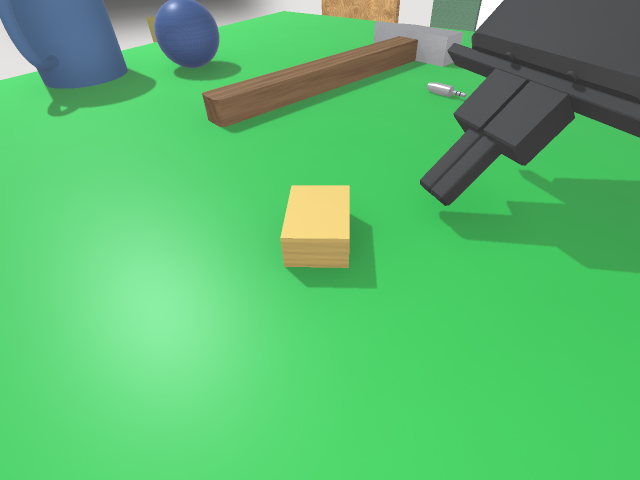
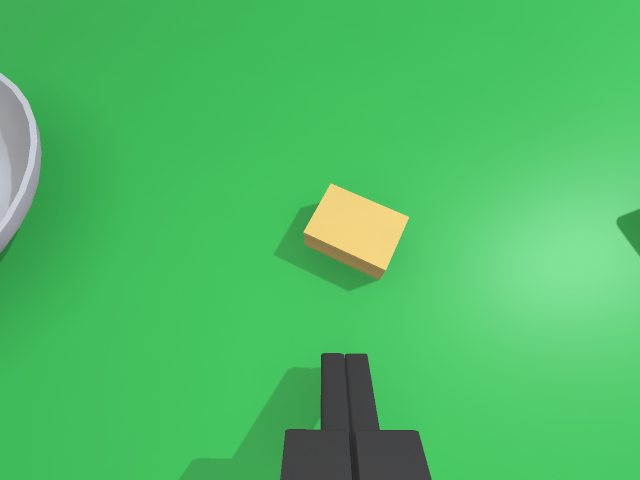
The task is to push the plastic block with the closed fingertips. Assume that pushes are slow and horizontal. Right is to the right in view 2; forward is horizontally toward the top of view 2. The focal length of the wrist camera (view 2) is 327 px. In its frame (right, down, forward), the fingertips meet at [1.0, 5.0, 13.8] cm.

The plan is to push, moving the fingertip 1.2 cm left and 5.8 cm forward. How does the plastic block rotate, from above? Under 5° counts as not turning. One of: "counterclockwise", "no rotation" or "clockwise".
clockwise

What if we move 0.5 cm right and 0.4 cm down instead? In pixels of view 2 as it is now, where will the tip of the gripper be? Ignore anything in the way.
[354, 359]

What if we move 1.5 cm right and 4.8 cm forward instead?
[372, 251]
